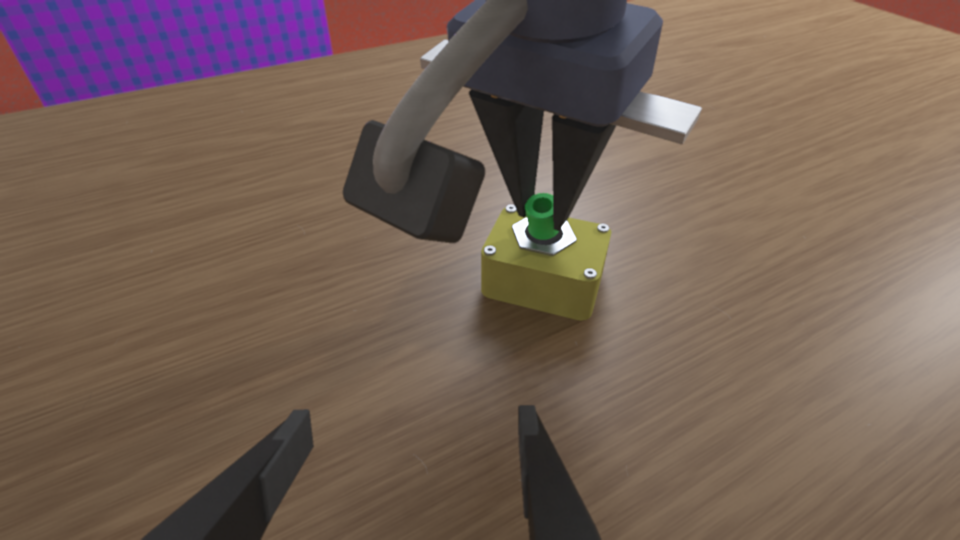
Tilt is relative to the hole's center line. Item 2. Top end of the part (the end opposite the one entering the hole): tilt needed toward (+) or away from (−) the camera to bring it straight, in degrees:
-16°

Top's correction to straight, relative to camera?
16° away from the camera.

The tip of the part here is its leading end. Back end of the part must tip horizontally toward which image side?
Right

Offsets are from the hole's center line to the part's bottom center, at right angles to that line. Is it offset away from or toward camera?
Toward

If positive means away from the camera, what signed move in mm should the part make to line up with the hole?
+2.5 mm
